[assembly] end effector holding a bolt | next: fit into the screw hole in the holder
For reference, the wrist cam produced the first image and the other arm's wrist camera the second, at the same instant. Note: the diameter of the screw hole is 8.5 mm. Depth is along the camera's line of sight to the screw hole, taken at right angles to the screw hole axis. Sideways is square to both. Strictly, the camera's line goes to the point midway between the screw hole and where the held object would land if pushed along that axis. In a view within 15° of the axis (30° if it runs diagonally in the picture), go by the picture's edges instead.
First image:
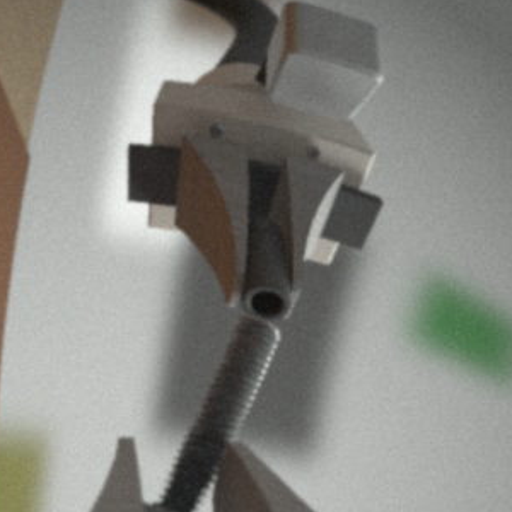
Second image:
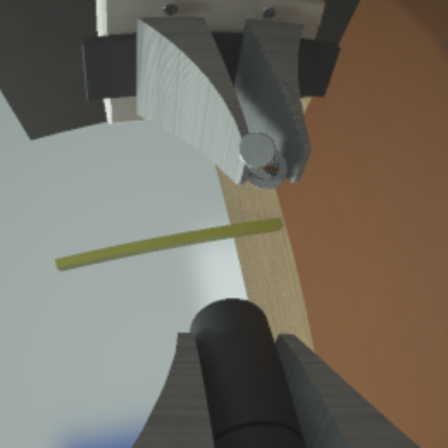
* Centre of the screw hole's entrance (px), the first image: (266, 304)
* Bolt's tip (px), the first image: (259, 327)
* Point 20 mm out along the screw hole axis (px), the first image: (268, 364)
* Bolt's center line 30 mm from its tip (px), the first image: (186, 487)
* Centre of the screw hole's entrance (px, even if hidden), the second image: (229, 330)
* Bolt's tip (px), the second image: (257, 149)
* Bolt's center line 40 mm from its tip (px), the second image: (266, 169)
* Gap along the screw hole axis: 31.6 mm
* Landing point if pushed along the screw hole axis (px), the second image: (300, 202)
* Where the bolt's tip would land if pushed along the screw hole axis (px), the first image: (254, 227)
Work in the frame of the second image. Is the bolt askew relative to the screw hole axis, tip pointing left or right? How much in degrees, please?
Left, 6 deg
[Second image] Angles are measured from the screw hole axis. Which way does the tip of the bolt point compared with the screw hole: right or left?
Left
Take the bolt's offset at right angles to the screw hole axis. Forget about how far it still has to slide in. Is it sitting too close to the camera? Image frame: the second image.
Yes
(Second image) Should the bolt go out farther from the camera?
Yes
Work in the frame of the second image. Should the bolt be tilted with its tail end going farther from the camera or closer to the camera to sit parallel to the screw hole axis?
Closer
